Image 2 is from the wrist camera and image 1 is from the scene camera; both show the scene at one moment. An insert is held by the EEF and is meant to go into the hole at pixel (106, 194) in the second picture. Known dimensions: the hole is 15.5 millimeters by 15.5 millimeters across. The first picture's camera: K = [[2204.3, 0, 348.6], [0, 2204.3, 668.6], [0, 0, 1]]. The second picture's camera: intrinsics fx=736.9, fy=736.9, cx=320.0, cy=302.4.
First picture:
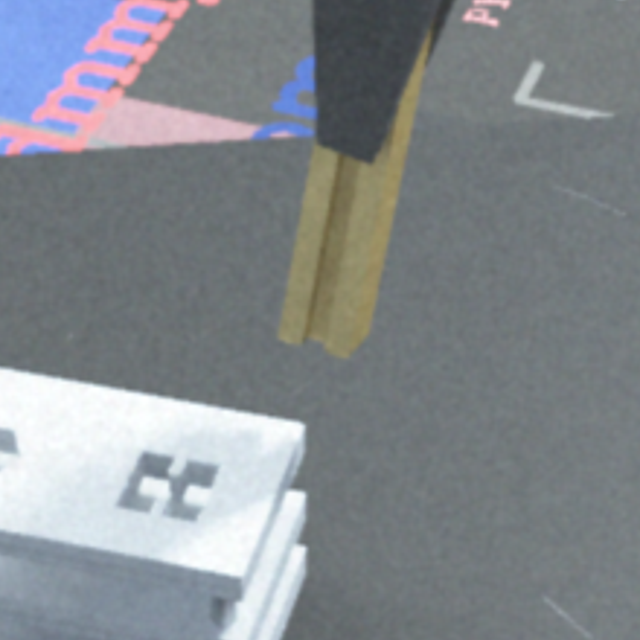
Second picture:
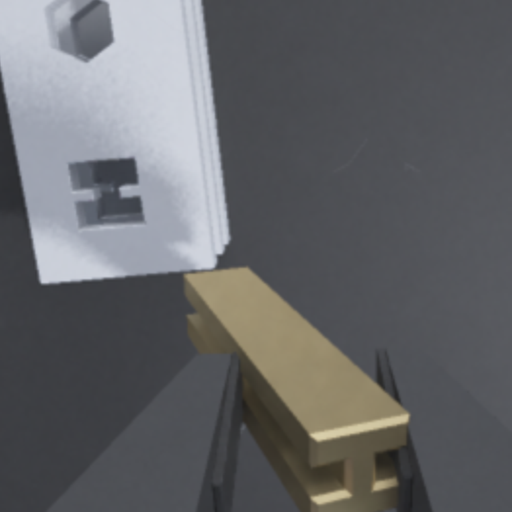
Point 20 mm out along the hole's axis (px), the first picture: (162, 404)
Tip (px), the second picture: (216, 300)
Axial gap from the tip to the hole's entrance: 19.7 mm
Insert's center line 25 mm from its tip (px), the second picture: (250, 340)
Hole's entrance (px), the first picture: (169, 485)
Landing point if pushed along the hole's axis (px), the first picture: (323, 418)
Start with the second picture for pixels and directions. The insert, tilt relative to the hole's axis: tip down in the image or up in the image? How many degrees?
Up, 4°
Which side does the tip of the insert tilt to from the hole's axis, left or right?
Left
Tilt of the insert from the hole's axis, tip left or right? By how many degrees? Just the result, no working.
Left, 20°
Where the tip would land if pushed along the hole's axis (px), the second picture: (225, 280)
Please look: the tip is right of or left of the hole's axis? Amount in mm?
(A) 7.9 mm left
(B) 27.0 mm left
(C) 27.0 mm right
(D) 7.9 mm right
C
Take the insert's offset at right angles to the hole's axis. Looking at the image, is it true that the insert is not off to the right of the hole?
No
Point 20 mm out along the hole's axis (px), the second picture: (81, 204)
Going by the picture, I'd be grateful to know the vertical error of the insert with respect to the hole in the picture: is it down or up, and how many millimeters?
Down, 20.6 mm
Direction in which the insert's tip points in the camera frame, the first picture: [-0.19, 0.85, 0.50]
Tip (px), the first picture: (323, 339)
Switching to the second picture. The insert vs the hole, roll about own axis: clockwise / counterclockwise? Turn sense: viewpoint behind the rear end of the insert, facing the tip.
Clockwise
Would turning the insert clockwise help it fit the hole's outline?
No.
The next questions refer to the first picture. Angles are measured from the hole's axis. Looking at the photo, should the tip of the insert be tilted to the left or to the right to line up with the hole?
To the right.
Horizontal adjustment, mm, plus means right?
-29.5 mm
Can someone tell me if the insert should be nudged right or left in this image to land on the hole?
It should be nudged left.
